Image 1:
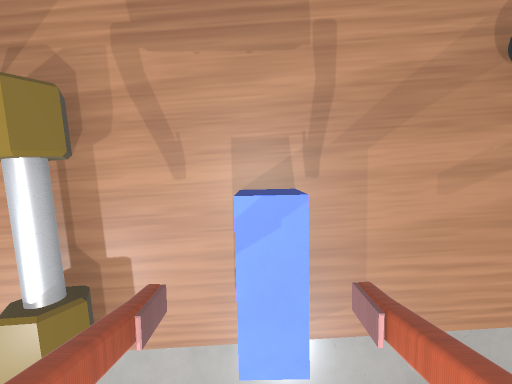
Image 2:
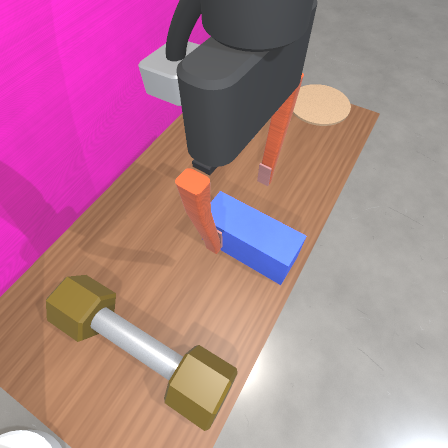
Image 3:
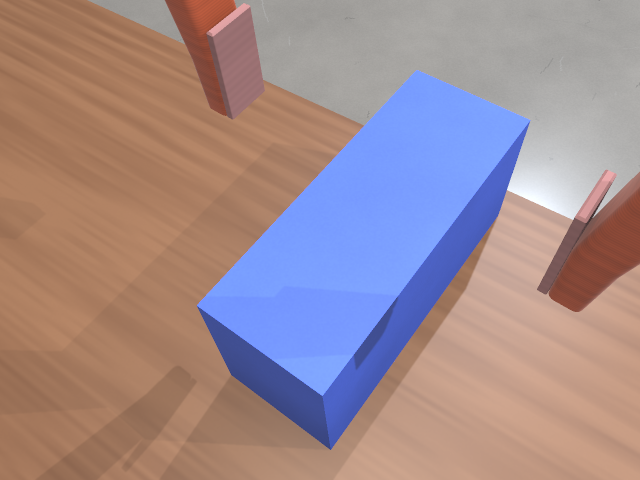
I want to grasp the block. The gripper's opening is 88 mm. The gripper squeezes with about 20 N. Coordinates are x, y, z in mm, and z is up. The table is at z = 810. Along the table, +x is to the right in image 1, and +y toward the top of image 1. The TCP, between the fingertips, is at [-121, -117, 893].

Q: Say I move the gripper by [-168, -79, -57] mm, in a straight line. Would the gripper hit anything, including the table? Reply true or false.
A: true
